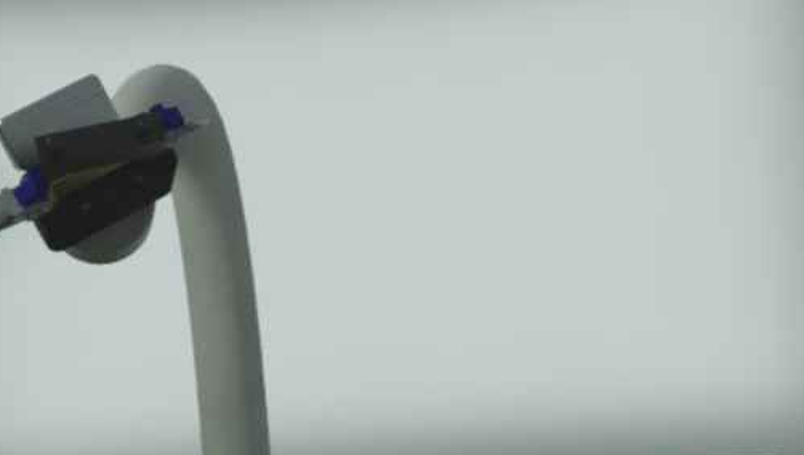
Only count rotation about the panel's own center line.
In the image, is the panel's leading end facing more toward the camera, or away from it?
Toward
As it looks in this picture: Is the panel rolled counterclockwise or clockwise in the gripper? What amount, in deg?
16° clockwise
